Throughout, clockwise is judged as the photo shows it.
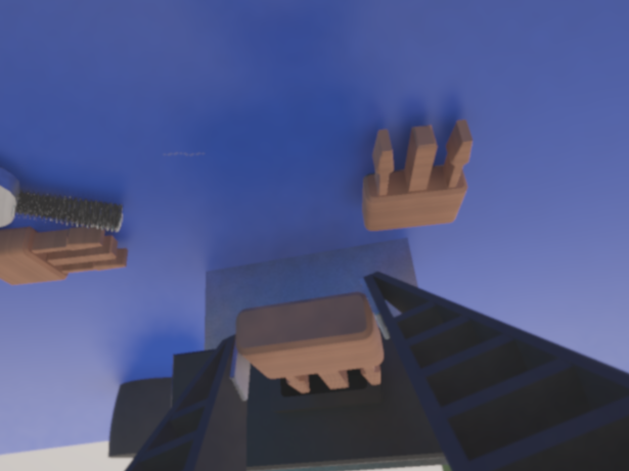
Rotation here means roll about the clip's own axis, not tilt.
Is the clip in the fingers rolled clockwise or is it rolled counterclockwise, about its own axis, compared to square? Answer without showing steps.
clockwise
